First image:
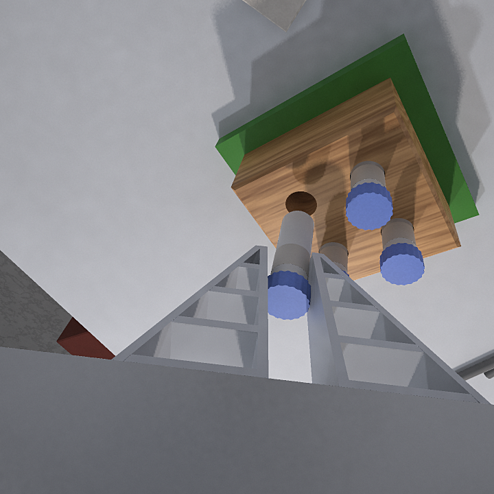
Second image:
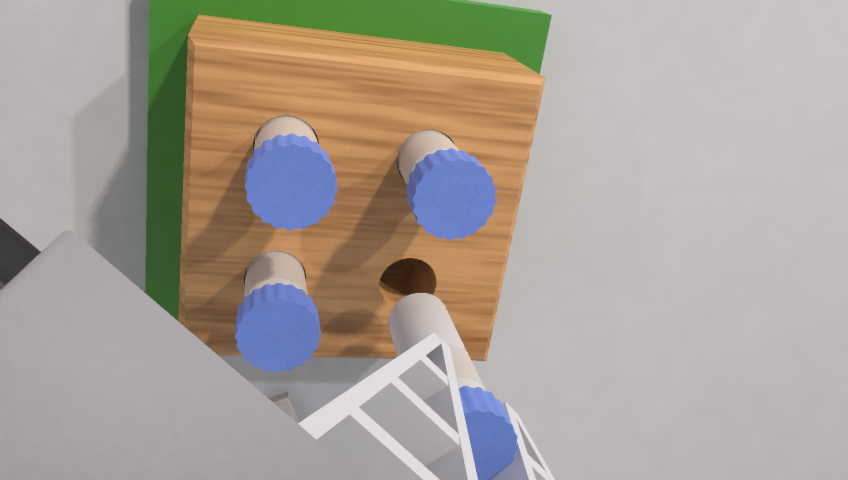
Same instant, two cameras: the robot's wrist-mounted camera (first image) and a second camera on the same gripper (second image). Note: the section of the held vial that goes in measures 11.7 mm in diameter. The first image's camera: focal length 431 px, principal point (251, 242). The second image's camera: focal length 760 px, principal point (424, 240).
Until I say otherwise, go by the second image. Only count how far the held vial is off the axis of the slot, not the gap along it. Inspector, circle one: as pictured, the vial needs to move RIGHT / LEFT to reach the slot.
Right
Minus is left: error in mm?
-1 mm
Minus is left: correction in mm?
1 mm
